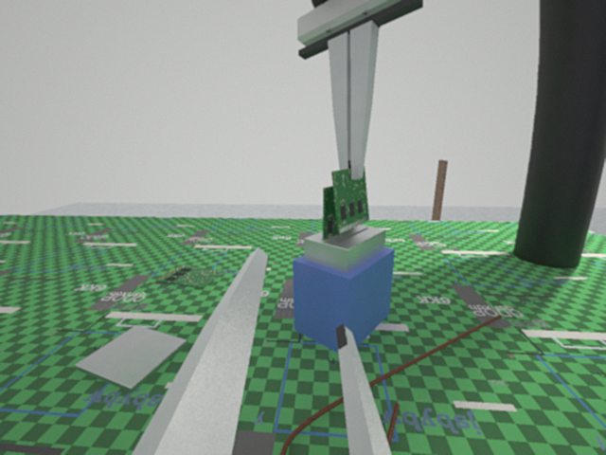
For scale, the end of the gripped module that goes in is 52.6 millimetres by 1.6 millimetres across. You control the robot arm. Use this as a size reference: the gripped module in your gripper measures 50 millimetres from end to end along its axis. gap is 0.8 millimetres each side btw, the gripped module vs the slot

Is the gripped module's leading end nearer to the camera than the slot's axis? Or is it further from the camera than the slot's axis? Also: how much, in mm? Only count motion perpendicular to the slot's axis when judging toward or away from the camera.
Can't tell exactly from this view: probably between 11.0 mm nearer and 2.0 mm further. I'd look again from closer, or from another side.
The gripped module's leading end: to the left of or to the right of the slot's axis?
right
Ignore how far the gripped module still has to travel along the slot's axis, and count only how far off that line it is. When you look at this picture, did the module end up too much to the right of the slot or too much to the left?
right
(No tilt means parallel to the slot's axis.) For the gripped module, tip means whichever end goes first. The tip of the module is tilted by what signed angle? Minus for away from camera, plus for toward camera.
+4°
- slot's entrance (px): (352, 235)
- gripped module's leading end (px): (355, 226)
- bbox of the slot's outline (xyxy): [333, 227, 369, 243]
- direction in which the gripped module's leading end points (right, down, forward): [0.13, 0.97, 0.19]
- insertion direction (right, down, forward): [0.01, 0.96, 0.29]
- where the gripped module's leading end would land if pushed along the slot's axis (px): (354, 235)
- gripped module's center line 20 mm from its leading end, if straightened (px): (356, 203)
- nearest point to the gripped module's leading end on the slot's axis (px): (353, 226)
